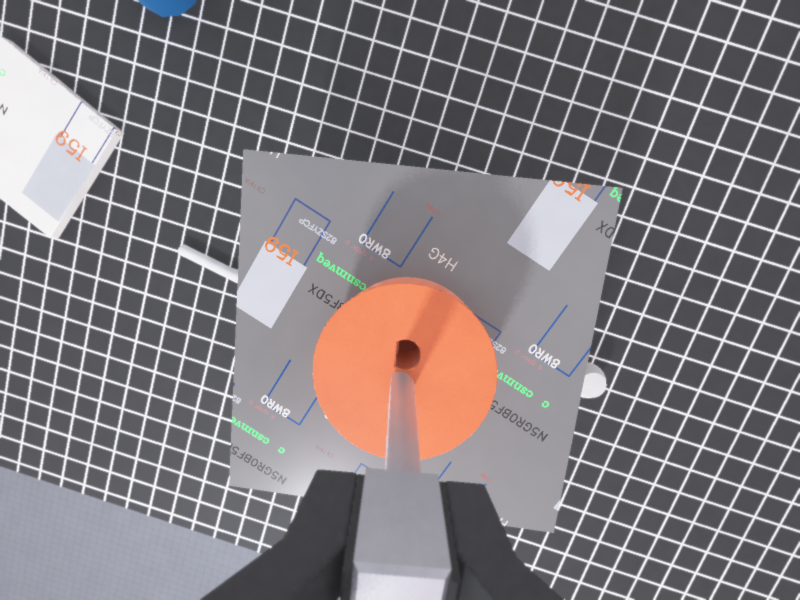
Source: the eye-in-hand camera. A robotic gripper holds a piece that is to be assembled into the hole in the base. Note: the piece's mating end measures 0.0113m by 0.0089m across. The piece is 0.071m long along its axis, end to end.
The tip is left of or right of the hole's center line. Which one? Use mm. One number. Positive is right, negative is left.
-0.5
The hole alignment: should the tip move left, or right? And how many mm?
right, 0.5 mm
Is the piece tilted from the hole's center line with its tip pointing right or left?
left
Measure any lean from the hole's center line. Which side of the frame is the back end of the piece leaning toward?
Right
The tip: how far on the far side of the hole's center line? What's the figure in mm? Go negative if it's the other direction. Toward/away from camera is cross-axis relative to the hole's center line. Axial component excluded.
+11.2
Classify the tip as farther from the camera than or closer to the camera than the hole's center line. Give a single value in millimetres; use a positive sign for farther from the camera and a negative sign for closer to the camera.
+11.2
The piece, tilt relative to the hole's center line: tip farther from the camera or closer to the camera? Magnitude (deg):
closer, 7 degrees
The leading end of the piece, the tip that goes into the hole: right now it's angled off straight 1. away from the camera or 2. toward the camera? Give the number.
2
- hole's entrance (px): (405, 354)
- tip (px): (399, 385)
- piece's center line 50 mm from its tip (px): (398, 500)
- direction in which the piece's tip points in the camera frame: [0.00, -0.27, 0.96]
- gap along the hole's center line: 2.3 mm
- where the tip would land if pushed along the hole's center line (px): (399, 383)
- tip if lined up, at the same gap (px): (404, 356)
